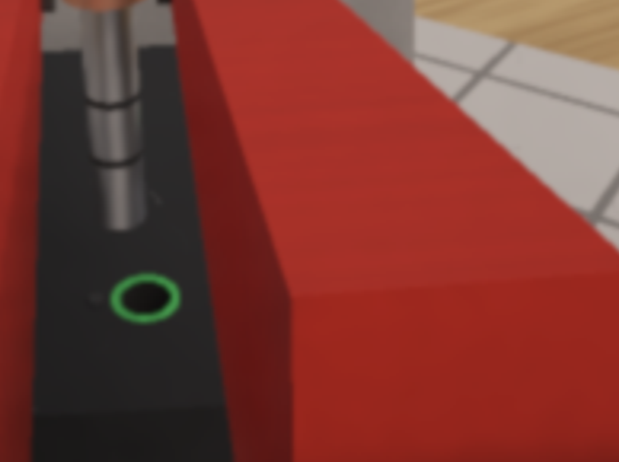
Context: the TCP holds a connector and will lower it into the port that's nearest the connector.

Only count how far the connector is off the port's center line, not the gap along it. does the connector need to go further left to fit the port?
no
